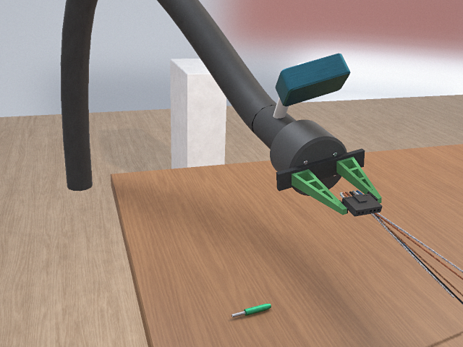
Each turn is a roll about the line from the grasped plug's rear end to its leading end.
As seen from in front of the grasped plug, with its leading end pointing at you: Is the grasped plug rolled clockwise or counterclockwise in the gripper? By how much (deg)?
10° clockwise

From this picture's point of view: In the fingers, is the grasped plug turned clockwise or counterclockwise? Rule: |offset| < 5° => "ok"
clockwise

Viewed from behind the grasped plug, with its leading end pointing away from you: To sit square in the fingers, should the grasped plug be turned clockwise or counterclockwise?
clockwise

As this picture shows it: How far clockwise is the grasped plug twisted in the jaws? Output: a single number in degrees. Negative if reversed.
10
